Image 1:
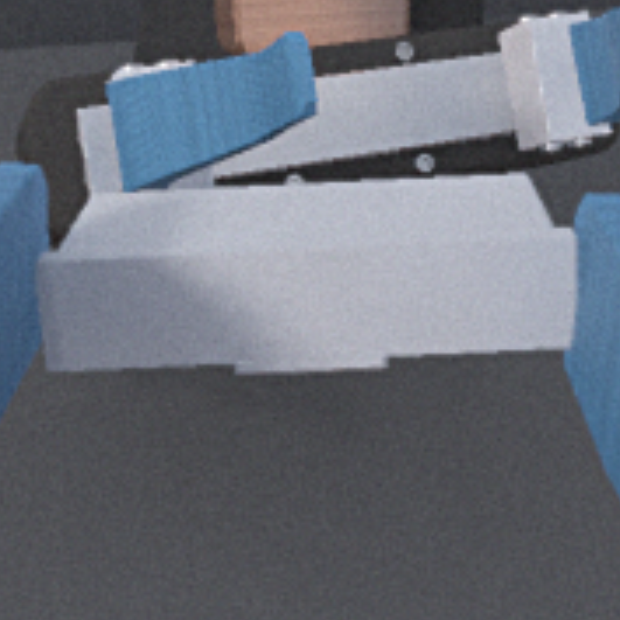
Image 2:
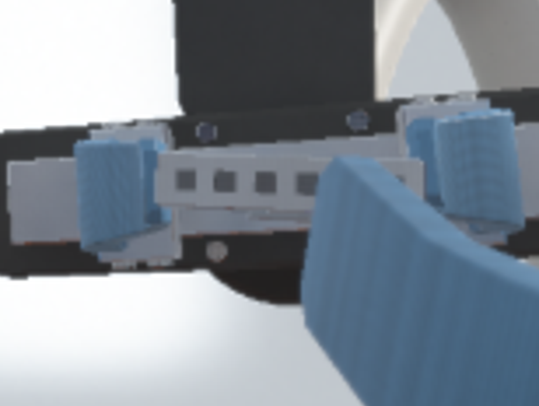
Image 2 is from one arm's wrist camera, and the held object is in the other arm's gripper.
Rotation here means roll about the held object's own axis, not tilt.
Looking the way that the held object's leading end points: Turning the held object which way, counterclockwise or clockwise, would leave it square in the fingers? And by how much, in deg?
6 degrees clockwise
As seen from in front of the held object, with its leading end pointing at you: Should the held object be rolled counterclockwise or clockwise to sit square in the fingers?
Counterclockwise
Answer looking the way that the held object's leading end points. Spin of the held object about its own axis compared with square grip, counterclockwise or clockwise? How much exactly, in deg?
6 degrees counterclockwise
